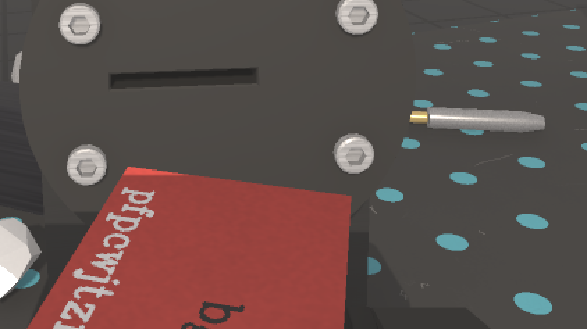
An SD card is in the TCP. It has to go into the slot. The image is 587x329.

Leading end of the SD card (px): (235, 188)
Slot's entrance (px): (184, 79)
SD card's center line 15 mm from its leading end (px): (205, 277)
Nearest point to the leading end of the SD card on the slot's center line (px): (208, 225)
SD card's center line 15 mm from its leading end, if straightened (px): (257, 272)
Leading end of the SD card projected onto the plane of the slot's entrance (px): (201, 54)

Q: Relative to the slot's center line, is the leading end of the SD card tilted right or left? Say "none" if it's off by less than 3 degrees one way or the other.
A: Right

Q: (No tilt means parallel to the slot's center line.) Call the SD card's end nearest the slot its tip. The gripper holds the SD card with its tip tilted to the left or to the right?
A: The tip is tilted to the right.

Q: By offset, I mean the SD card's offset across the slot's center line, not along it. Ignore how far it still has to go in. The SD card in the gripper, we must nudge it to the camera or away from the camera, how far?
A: Away from the camera, 4 mm.

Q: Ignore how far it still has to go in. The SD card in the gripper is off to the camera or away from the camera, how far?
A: To the camera, 4 mm.
